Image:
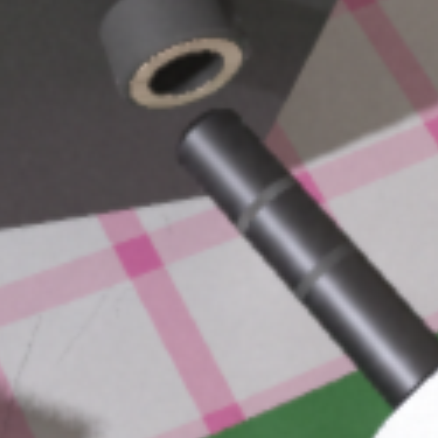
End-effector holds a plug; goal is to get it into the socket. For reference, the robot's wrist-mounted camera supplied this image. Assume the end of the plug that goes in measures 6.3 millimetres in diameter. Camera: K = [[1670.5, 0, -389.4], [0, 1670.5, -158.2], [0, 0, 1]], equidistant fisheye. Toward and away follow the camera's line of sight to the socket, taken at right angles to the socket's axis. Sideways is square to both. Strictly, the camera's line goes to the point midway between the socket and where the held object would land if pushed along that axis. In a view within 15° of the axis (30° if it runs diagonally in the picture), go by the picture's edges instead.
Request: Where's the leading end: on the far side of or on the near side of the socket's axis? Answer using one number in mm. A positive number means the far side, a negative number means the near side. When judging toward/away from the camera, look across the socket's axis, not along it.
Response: 0.0

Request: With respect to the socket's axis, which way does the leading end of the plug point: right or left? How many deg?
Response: 21 degrees left
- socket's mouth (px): [186, 73]
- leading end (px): [198, 128]
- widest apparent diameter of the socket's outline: 82 px
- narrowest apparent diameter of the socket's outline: 39 px
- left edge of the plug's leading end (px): [178, 145]
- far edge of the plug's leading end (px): [201, 137]
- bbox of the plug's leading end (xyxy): [178, 108, 218, 147]
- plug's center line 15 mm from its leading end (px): [312, 256]
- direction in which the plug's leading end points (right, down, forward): [-0.45, -0.60, 0.66]
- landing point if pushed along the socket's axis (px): [179, 76]
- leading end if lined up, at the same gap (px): [205, 125]
